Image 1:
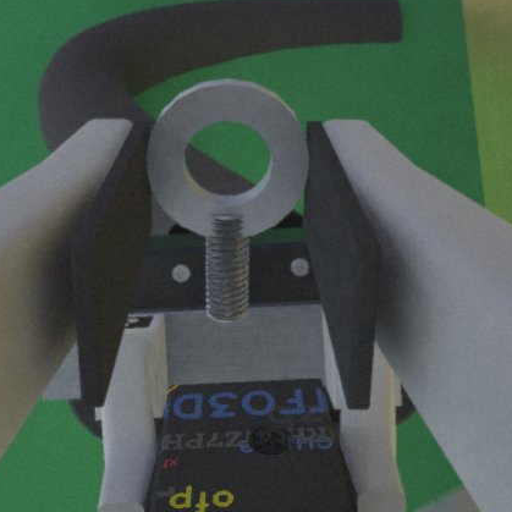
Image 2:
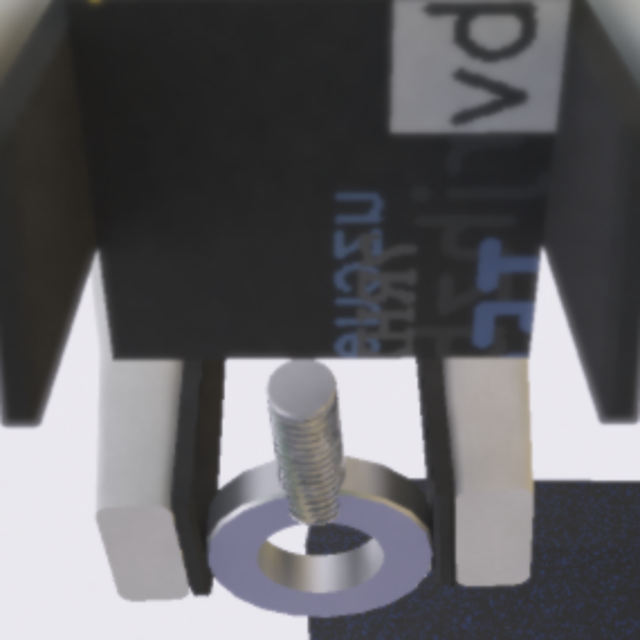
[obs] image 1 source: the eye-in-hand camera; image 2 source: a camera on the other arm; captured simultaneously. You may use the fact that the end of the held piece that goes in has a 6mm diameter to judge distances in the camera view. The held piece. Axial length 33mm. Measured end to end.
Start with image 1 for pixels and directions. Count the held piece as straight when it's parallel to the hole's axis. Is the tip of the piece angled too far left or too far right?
Too far left
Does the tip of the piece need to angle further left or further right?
Further right
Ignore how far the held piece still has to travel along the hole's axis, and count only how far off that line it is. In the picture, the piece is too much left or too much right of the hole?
Too much left
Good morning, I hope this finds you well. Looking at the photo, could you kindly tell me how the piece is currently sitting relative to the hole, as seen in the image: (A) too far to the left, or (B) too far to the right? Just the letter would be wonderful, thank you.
A
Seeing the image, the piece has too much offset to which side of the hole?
The left
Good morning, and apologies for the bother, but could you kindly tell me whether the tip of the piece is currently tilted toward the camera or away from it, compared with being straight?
Away
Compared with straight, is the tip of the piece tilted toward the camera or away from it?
The tip is tilted 4° away from the camera.
